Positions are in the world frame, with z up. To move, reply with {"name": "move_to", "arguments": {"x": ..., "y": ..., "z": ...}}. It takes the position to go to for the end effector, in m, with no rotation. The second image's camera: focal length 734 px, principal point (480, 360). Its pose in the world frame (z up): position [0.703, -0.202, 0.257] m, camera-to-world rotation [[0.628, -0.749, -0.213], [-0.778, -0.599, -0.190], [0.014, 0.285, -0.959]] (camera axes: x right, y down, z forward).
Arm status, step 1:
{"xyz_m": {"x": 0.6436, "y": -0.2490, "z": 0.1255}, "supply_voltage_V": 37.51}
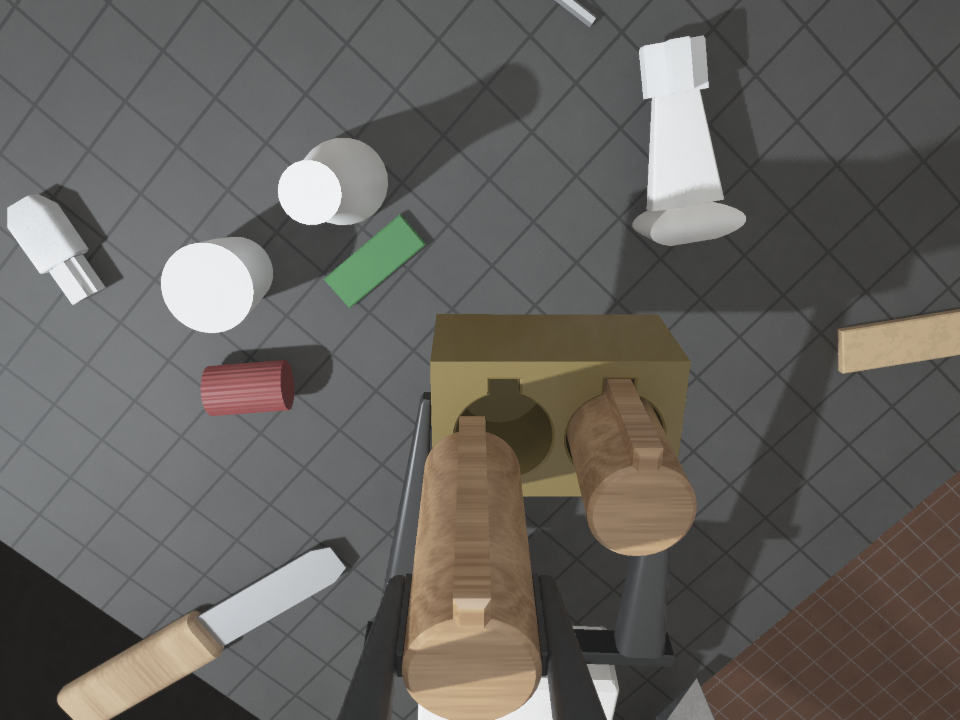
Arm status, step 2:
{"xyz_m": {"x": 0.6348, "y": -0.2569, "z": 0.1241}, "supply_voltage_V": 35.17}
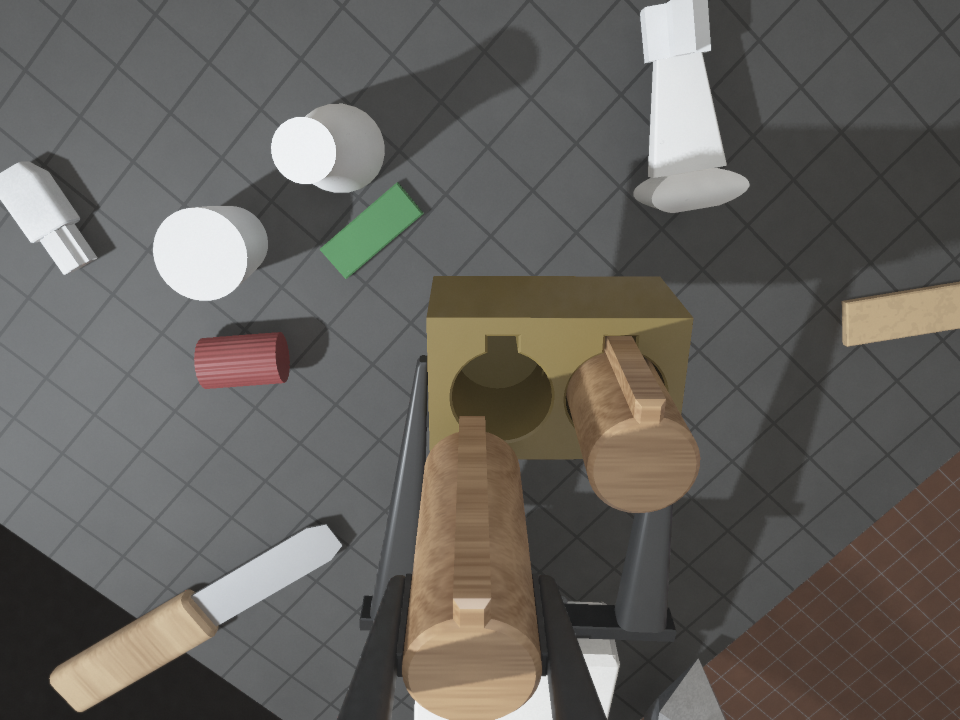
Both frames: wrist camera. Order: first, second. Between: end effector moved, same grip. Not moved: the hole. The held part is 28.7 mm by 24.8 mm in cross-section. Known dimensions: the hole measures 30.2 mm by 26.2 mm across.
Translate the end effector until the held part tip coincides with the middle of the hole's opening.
{"name": "move_to", "arguments": {"x": 0.6536, "y": -0.2518, "z": 0.1185}}

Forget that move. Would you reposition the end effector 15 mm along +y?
{"name": "move_to", "arguments": {"x": 0.6348, "y": -0.2419, "z": 0.1241}}
